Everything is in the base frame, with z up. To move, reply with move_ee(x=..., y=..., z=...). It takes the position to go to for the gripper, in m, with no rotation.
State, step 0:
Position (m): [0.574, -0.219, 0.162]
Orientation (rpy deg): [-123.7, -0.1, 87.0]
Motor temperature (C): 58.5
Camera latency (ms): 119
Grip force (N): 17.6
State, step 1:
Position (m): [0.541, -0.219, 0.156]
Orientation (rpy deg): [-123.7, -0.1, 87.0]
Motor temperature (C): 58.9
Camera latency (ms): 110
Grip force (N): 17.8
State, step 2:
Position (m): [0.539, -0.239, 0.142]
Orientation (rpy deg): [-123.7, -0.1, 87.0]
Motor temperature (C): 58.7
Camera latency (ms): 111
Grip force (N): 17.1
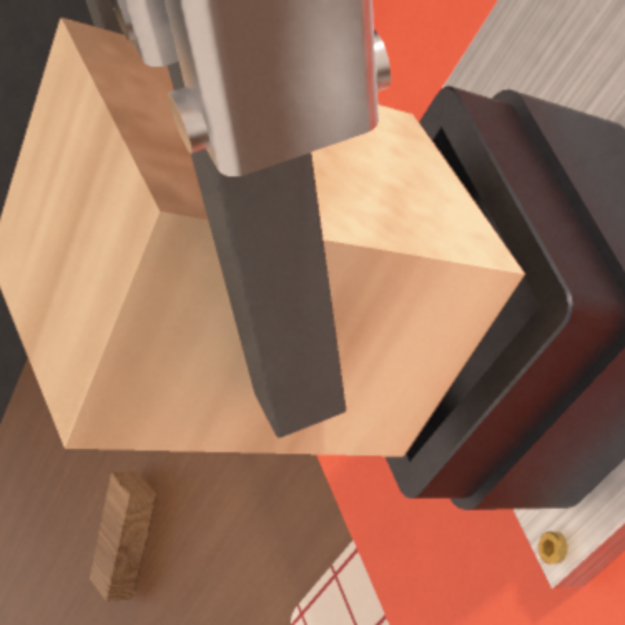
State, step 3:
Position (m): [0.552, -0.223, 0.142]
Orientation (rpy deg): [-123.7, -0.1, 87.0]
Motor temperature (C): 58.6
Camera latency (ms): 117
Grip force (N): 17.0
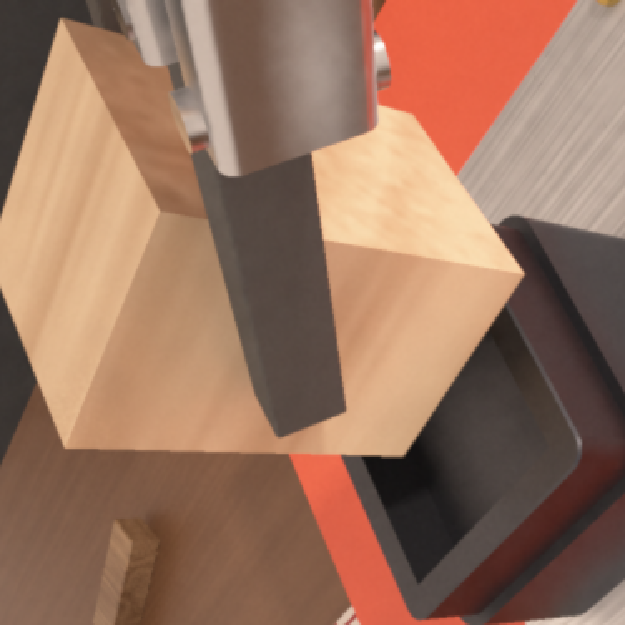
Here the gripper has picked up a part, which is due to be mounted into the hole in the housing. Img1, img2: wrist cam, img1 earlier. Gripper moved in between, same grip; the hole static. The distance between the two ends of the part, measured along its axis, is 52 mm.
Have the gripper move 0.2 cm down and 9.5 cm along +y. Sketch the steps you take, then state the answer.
Now at [0.552, -0.223, 0.142]
Move by [0.000, 0.095, -0.002]
x: 0.552 + 0.000 = 0.552
y: -0.223 + 0.095 = -0.128
z: 0.142 - 0.002 = 0.140
Answer: move_ee(x=0.552, y=-0.128, z=0.140)

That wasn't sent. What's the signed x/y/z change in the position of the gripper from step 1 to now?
[0.011, -0.004, -0.014]
